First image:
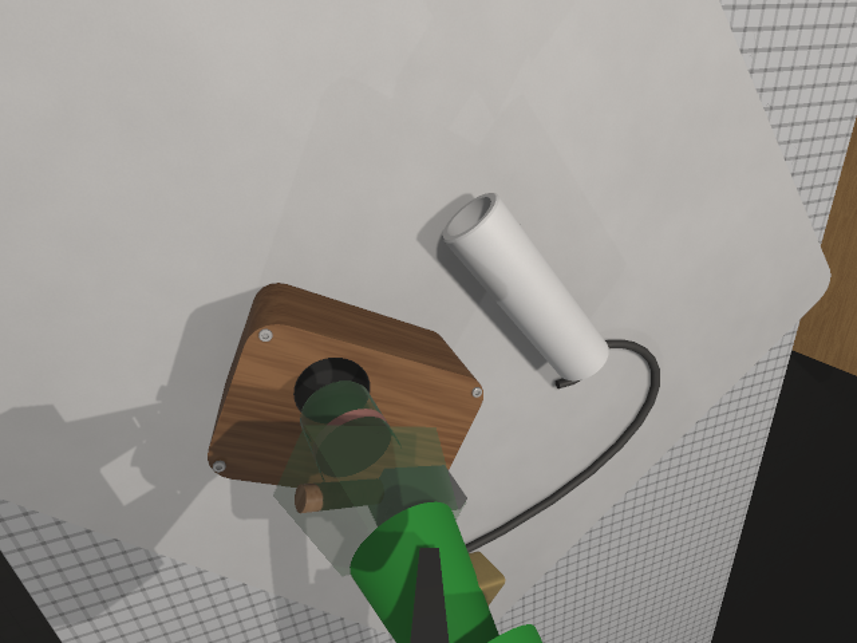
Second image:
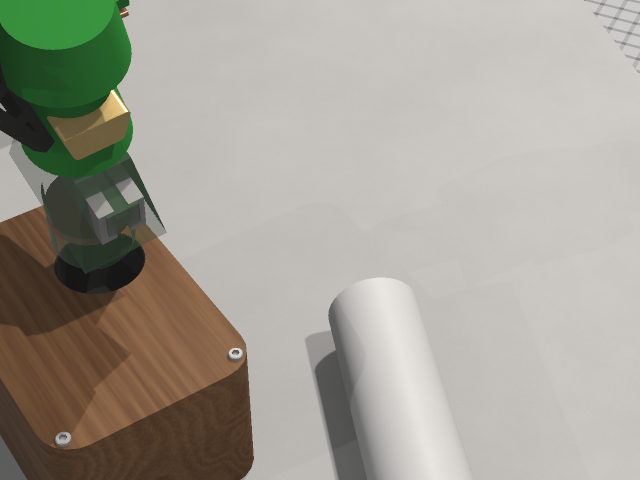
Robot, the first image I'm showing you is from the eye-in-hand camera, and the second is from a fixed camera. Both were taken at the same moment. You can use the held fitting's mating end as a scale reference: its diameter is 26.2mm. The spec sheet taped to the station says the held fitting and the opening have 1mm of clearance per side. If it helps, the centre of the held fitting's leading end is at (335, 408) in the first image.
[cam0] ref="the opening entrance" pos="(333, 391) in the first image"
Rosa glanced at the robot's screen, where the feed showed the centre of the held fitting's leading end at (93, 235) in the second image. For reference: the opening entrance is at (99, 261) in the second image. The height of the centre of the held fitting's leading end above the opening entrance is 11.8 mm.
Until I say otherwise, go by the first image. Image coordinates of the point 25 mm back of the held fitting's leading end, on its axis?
(361, 459)
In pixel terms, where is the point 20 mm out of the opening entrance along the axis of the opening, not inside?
(338, 420)
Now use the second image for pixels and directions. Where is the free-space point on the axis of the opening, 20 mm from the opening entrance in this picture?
(91, 215)
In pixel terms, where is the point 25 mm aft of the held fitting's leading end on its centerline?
(86, 192)
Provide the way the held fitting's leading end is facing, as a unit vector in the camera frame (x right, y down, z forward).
[-0.07, 0.51, 0.86]
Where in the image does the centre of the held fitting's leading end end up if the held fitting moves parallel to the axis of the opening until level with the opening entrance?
(98, 261)
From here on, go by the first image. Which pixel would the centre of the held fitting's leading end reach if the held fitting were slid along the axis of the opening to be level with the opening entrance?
(332, 392)
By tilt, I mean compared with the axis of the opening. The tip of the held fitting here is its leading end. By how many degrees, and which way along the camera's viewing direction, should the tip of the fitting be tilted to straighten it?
13° away from the camera
